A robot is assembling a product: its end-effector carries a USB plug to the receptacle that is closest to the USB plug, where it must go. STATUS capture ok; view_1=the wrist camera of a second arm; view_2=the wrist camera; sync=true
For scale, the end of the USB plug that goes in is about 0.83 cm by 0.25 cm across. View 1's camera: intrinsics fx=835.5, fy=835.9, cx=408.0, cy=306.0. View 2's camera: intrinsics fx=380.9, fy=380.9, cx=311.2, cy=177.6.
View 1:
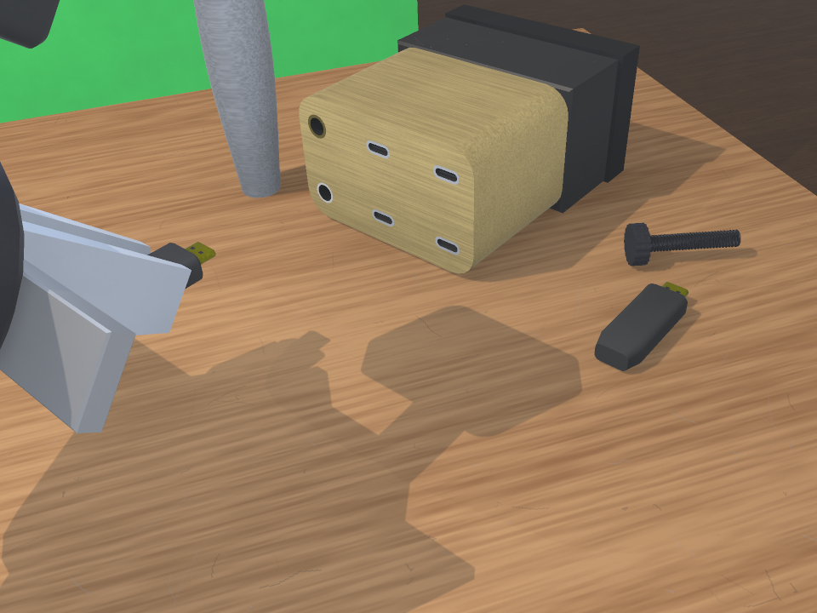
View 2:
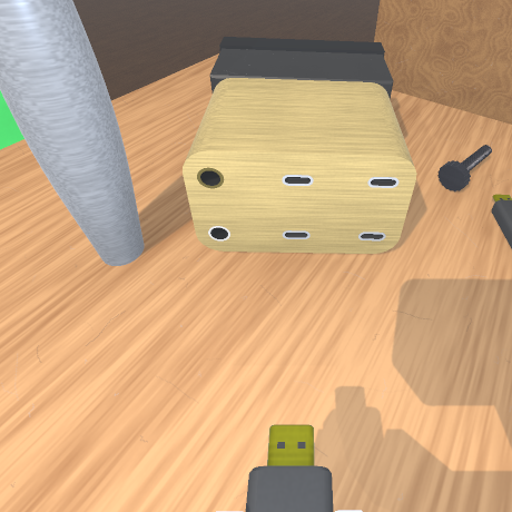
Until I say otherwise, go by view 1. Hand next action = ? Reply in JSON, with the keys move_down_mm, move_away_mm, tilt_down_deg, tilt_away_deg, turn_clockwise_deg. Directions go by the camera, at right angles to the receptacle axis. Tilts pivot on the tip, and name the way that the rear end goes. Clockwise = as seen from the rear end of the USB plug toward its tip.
{"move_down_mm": -0.1, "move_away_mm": -0.1, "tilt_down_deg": 0, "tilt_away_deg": 0, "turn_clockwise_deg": 0}
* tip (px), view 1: [206, 248]
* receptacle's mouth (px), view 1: [378, 149]
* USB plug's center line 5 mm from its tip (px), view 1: [192, 256]
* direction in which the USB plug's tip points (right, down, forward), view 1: [0.65, -0.49, 0.58]
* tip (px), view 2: [291, 426]
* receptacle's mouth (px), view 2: [297, 180]
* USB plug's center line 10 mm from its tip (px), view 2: [290, 494]
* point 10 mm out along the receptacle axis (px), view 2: [297, 200]
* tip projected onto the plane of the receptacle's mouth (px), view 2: [297, 180]
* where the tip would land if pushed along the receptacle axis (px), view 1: [378, 149]
